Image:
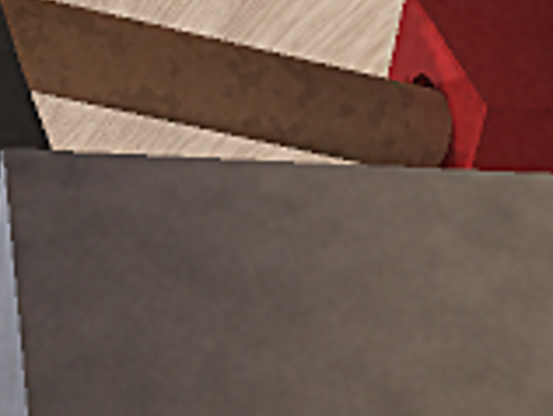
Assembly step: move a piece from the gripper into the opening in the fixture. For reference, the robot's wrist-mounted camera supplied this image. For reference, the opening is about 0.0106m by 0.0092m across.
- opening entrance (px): (423, 118)
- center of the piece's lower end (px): (423, 132)
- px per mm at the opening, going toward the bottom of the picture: 9.8
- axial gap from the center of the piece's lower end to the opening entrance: 1.4 mm
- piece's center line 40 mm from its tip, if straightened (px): (28, 130)
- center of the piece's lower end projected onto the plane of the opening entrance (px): (437, 132)
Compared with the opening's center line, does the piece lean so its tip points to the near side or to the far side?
far side
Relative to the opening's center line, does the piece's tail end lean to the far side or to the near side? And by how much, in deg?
near side, 12 deg
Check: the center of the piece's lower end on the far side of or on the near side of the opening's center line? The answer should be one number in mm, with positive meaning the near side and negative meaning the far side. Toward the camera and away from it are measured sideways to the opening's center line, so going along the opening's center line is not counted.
3.3
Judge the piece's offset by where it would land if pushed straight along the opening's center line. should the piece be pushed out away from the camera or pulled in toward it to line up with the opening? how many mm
pushed out away from the camera, 3.3 mm
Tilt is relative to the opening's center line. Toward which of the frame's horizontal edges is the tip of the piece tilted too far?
Toward the bottom edge
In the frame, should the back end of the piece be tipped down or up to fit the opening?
down
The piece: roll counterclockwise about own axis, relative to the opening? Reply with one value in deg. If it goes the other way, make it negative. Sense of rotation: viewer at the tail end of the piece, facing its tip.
0
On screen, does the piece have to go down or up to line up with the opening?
Up
